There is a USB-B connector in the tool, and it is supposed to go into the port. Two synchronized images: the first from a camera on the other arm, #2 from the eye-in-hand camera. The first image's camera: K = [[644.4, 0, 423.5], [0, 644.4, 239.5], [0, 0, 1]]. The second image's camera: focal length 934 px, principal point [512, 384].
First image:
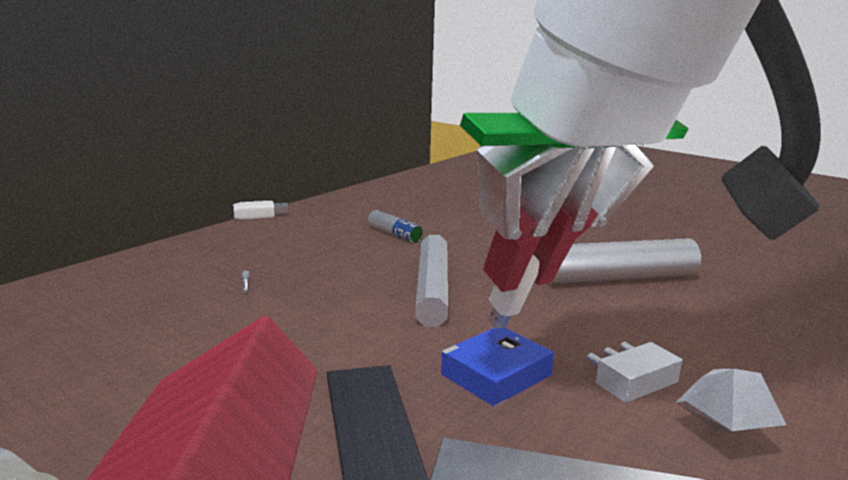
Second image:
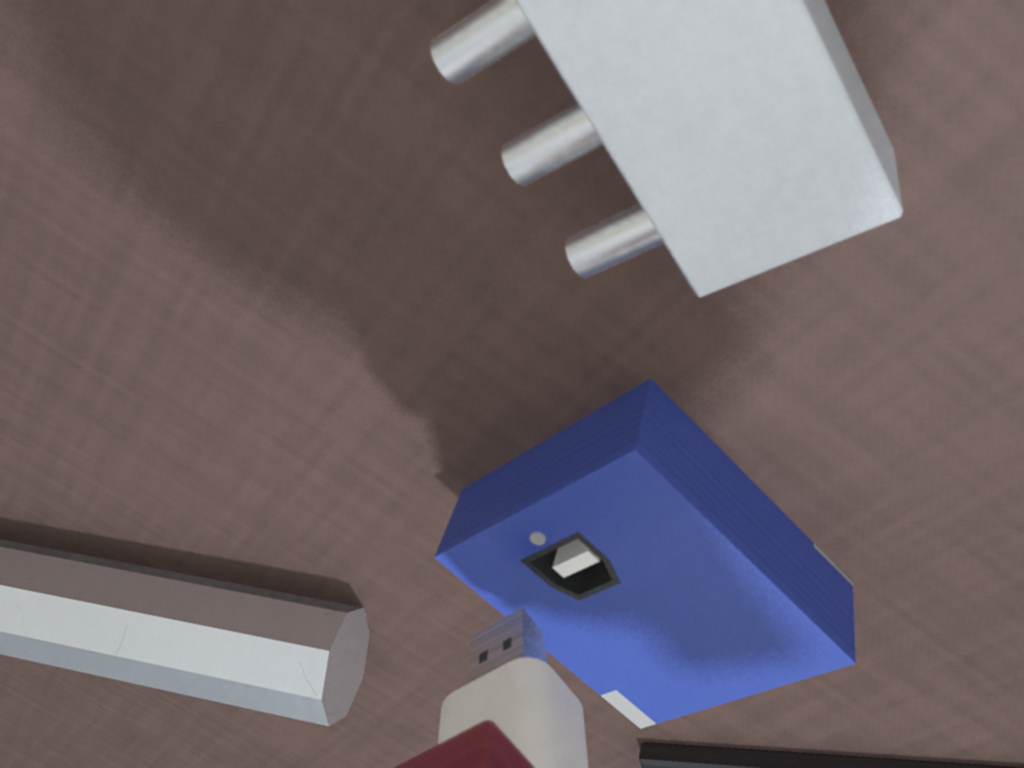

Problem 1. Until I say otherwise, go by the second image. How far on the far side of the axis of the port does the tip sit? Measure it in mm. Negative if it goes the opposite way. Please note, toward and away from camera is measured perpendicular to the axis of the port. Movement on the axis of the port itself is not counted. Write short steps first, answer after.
The second image: tip at [512, 639], port at [574, 569]
The first image: tip at [496, 322], port at [508, 343]
Let g be the gap along the axis, d the offset away from the second image's camera, and s the offset to the right in the second image
s ≈ -5.3 mm
In the second image it looks 10.6 mm out along the axis: 0.77 g + 0.63 d + 0.02 s = 10.6
In the first image it looks -7.0 mm across the axis (right is positive): -1.0 d - 0.05 s = -7.0
Solving: g = 8.0 mm, d = 7.3 mm
=> 7.3

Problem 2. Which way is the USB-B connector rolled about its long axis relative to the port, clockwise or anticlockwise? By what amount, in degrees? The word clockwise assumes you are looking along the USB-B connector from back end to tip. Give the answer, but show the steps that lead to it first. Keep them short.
Across its tip, its midline runs from [486, 652] to [538, 625]
Matched to the port, that would run from [489, 656] to [534, 621]
So it's rolled about 10° clockwise
=> Clockwise, 10 degrees

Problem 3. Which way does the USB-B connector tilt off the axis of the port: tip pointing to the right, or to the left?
Left

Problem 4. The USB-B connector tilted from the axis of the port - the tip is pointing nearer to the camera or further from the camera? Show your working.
If it were straight, the USB-B connector would be seen about 56° from end-on
It's seen about 40° from end-on
Its back end leans 56 - 40 = 16° nearer to the camera, so its tip points further from the camera
=> Further

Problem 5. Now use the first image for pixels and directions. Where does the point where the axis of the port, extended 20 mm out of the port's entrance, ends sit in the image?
[511, 307]

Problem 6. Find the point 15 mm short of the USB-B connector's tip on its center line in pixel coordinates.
[505, 301]

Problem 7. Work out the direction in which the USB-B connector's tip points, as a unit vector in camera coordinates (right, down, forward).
[-0.26, 0.78, 0.56]

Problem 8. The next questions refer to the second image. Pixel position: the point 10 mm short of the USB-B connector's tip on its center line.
[512, 695]

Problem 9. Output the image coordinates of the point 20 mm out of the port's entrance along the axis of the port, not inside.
[539, 704]

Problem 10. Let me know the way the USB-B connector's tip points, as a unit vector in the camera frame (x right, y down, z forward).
[0.00, -0.42, 0.91]

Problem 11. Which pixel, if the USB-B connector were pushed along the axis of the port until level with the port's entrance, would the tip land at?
[526, 591]

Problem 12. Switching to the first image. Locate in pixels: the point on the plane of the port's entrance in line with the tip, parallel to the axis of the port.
[495, 336]
